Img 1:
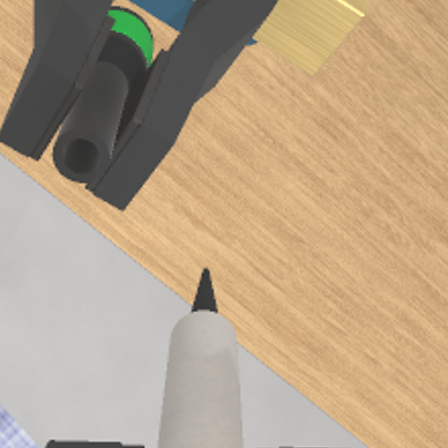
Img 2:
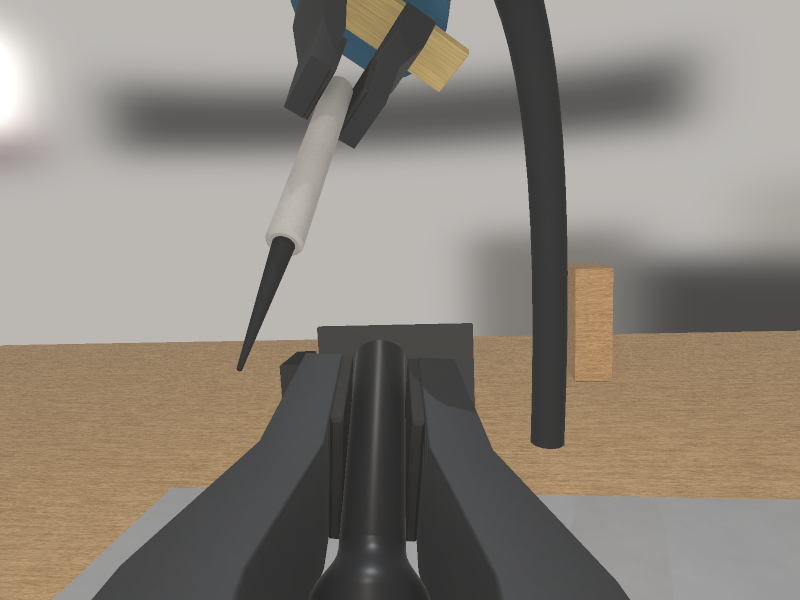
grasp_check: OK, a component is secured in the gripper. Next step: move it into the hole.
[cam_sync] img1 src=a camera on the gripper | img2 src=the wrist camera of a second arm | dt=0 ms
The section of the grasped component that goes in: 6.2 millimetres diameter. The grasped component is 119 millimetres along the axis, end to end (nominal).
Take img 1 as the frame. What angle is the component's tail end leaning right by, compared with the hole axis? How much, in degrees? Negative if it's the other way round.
-1
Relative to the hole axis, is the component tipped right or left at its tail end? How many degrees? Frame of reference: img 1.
left, 1°
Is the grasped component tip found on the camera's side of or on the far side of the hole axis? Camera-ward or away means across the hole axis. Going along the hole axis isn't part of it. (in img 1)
far side
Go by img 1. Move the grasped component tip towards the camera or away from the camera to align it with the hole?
towards
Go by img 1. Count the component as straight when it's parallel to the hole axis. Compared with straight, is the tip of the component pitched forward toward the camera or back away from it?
The tip is pitched back away from the camera.
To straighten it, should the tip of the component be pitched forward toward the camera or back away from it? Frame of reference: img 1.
The tip should be pitched forward toward the camera.
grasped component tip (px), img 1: (205,271)
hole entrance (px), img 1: (81,156)
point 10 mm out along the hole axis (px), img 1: (74,178)
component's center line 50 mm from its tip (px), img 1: (202,366)
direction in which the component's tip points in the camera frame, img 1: [0.00, -0.33, 0.94]
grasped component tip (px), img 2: (239,369)
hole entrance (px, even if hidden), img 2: (380,357)
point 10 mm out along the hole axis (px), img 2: (381,324)
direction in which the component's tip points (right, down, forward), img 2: [-0.12, 0.76, -0.63]
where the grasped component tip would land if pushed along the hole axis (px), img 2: (237,373)
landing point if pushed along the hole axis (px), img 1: (206,268)
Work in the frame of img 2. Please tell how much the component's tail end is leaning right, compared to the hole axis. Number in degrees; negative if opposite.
4
